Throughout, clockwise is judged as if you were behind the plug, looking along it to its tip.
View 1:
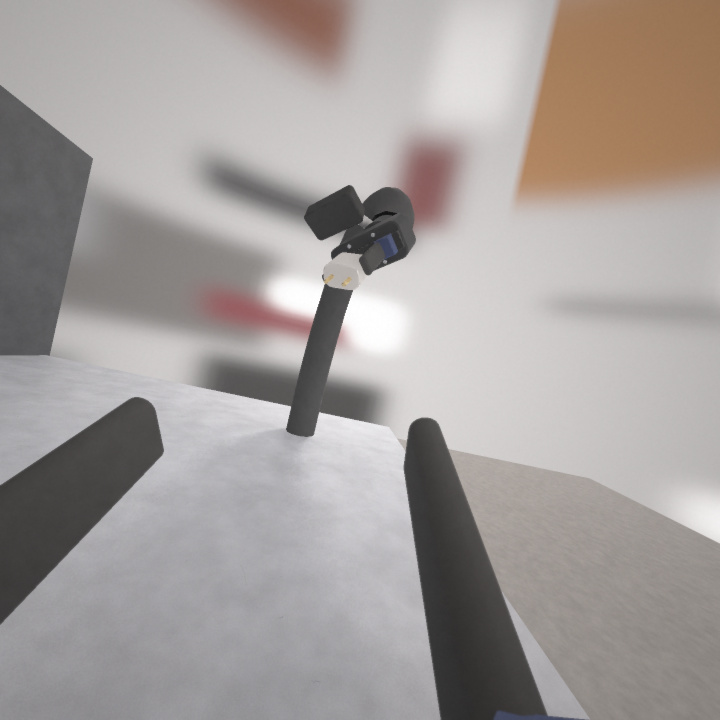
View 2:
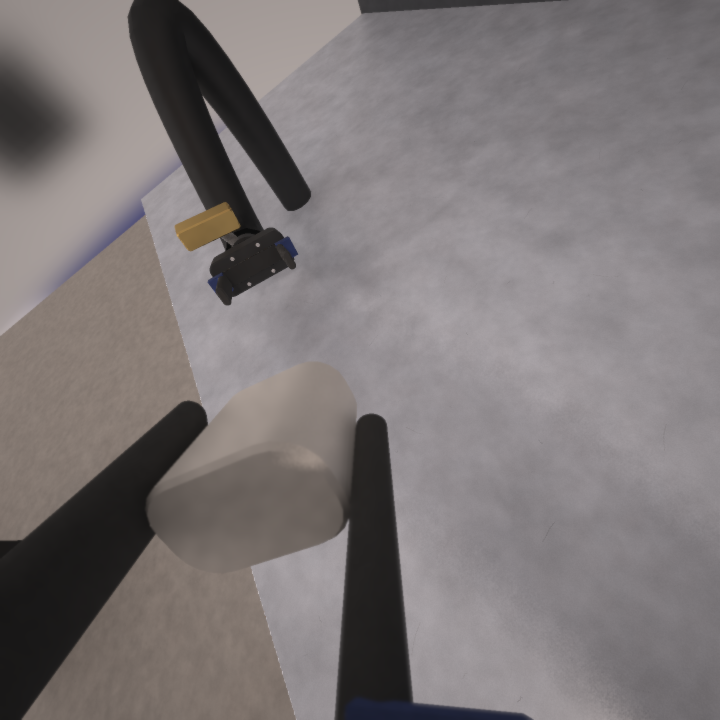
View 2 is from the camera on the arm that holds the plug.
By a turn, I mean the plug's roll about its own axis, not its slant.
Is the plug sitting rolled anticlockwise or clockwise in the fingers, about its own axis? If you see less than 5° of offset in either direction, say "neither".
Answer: anticlockwise
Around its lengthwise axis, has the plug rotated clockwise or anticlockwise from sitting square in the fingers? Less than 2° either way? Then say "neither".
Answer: anticlockwise
